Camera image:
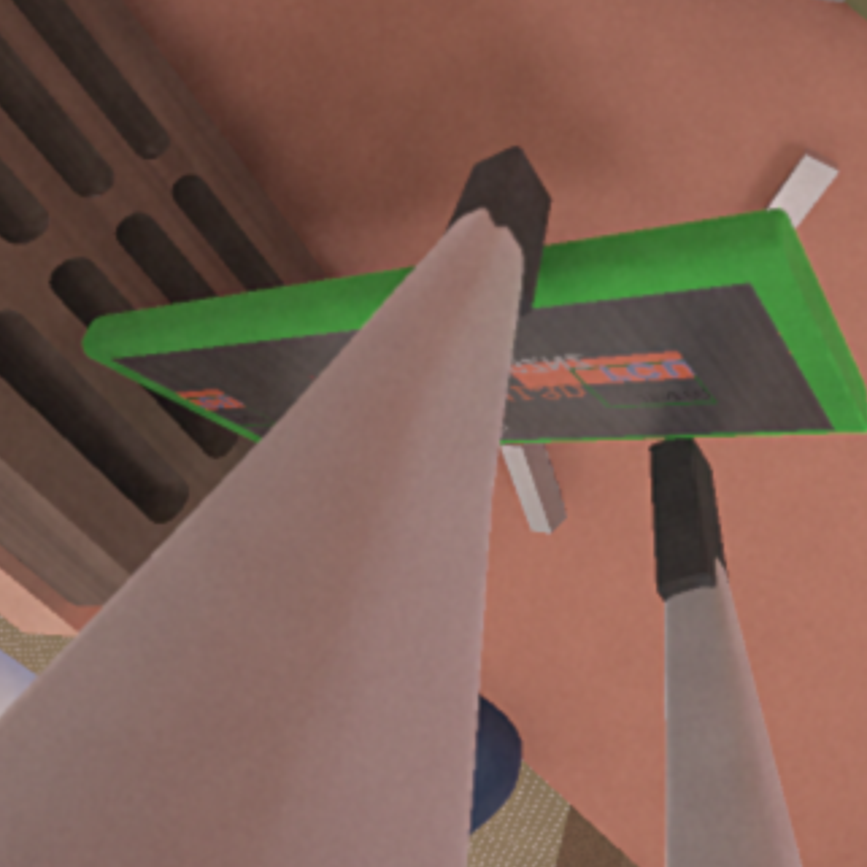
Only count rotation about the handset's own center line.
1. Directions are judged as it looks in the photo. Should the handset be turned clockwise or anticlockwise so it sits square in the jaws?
Clockwise

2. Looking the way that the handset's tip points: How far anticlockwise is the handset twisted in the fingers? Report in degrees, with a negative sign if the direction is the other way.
19

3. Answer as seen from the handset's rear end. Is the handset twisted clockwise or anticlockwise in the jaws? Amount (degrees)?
Anticlockwise, 19 degrees

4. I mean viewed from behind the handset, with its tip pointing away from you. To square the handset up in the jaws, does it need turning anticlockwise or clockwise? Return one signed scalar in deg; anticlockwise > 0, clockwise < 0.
-19
